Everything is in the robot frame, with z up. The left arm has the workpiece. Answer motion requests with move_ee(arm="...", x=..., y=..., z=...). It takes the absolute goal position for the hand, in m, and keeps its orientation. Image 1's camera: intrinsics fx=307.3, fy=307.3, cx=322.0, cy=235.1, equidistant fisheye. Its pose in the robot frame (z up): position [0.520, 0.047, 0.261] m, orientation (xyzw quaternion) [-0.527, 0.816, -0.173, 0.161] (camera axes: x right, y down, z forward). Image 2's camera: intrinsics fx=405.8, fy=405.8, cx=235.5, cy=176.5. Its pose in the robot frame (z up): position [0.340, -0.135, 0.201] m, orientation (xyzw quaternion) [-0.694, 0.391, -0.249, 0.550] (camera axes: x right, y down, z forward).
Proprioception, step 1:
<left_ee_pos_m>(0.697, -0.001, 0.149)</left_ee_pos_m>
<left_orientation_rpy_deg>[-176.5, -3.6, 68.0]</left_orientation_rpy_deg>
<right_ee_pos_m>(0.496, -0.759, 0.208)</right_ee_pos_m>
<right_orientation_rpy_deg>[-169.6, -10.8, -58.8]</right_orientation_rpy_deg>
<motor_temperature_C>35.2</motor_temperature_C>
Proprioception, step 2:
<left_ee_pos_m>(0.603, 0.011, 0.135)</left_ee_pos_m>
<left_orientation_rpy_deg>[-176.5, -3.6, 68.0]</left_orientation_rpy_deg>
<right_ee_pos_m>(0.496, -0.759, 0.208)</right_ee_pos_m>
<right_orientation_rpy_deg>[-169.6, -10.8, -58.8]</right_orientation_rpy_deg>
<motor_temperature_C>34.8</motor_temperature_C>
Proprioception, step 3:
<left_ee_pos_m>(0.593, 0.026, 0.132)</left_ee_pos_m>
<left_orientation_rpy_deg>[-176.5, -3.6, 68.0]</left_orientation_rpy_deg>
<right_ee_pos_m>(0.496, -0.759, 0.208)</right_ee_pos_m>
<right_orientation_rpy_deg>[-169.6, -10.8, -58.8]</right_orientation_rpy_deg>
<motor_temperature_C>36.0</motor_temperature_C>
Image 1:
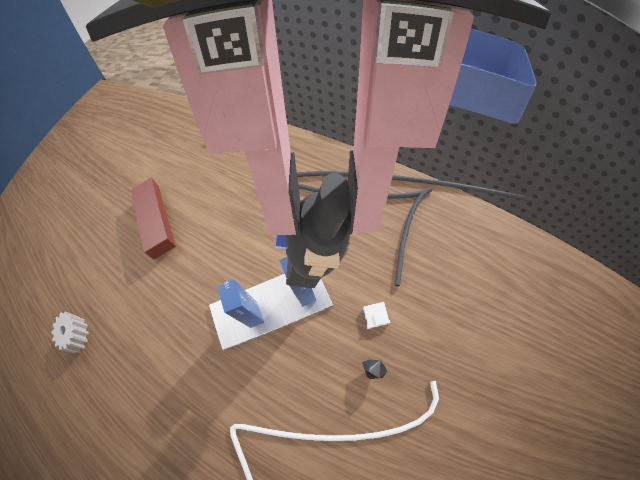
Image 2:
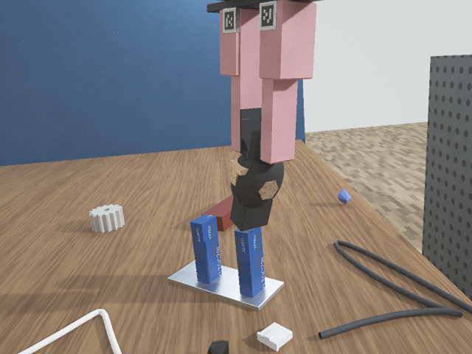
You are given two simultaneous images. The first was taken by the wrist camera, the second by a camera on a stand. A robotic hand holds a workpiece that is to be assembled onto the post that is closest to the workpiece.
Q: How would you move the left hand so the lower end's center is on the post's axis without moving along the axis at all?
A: move_ee(arm="left", x=0.599, y=0.031, z=0.132)

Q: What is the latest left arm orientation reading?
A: [-176.5, -3.6, 68.0]
